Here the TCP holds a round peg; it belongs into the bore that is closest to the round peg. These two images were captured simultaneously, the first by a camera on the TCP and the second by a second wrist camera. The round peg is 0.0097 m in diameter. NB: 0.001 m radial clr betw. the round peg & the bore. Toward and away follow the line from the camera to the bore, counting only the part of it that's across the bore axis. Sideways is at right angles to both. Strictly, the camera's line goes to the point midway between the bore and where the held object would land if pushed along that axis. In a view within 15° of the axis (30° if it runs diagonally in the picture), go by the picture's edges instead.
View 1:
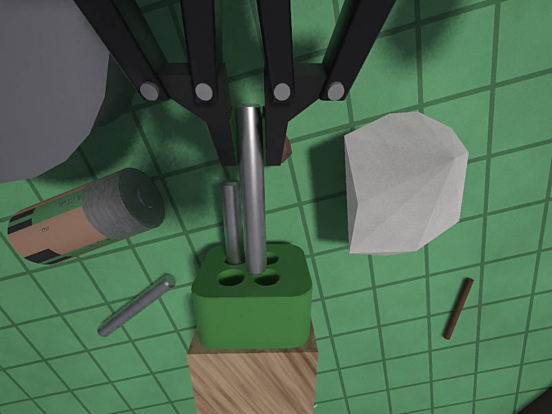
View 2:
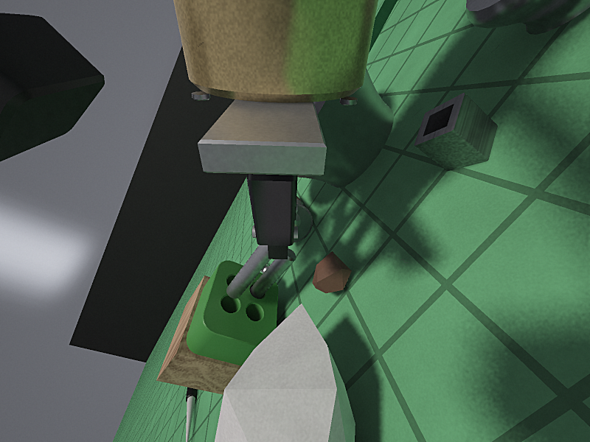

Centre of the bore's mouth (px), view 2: [230, 303]
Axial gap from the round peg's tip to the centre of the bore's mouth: 4.6 mm
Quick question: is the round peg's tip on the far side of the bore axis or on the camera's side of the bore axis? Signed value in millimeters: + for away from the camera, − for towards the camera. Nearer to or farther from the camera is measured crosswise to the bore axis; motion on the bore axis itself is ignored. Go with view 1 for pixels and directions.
-1.3
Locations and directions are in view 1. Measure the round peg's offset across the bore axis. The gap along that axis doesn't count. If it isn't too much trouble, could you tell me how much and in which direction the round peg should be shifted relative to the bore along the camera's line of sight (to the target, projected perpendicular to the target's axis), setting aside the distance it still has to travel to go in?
1.3 mm away from the camera
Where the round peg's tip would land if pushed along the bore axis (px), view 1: [256, 278]
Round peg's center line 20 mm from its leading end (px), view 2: [247, 274]
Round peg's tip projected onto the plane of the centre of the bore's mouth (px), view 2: [230, 296]
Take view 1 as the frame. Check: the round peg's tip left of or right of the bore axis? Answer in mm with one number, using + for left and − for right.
4.5
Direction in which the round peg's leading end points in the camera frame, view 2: [-0.54, 0.67, 0.51]
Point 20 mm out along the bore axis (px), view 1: [265, 238]
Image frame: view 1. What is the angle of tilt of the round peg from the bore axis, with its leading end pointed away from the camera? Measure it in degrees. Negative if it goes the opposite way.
0
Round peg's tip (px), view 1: [256, 270]
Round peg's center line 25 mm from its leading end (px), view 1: [254, 219]
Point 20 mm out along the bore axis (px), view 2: [245, 285]
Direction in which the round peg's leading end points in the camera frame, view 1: [0.01, 0.94, 0.34]
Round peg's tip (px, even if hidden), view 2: [233, 292]
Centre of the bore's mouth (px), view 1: [266, 276]
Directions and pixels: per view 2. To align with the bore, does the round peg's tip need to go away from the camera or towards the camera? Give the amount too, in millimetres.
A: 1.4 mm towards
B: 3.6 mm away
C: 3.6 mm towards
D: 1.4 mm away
C
